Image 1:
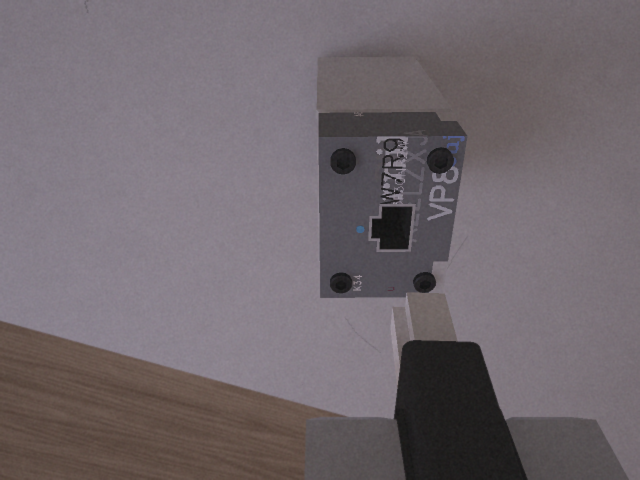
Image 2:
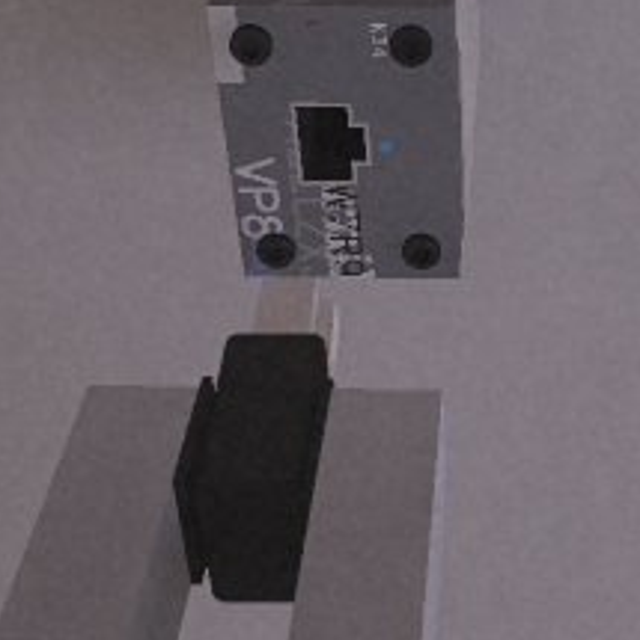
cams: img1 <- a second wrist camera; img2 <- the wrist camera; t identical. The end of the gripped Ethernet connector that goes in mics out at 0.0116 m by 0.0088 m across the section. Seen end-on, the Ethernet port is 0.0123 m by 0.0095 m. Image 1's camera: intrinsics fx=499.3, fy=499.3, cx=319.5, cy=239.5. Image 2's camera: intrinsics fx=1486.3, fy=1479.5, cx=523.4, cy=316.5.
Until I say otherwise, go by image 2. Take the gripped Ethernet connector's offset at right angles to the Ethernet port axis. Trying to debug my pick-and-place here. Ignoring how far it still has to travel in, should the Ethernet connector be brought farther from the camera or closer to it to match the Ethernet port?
Closer

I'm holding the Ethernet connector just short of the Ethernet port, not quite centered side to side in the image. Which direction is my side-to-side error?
Rightward.
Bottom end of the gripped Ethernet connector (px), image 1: (421, 317)
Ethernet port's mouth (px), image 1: (395, 228)
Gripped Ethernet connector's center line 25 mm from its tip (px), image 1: (445, 437)
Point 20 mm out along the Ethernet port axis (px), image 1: (407, 276)
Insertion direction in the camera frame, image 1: [0.00, -0.53, 0.85]
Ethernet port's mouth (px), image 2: (324, 144)
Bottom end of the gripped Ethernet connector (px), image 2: (293, 313)
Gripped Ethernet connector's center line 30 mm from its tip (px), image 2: (268, 479)
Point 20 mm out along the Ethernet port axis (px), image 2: (307, 222)
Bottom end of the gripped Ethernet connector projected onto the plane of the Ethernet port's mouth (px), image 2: (326, 162)
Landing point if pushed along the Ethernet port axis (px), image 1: (396, 218)

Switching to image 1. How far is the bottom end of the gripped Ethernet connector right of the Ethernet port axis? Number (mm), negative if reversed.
0.7

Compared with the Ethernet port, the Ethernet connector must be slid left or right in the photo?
Left
